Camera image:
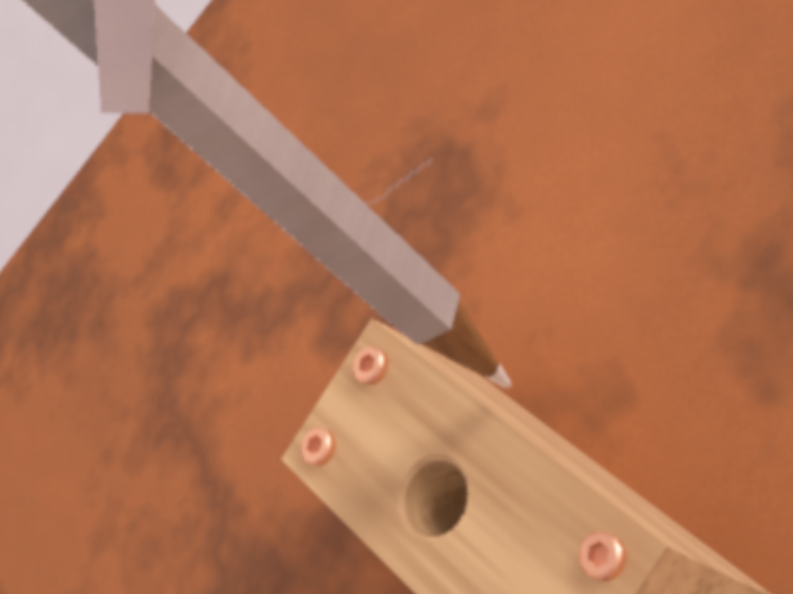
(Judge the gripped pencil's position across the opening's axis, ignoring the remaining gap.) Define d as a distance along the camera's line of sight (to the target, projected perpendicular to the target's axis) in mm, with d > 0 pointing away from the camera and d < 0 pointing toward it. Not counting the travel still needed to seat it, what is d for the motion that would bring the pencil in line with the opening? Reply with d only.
5

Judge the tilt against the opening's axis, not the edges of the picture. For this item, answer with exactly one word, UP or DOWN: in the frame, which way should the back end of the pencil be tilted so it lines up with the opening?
DOWN

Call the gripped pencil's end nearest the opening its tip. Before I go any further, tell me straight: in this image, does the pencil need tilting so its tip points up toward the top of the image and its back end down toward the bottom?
Yes

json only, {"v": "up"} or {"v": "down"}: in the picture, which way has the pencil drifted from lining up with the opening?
{"v": "up"}

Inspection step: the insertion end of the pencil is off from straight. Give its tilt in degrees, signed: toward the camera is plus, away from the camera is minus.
-3°
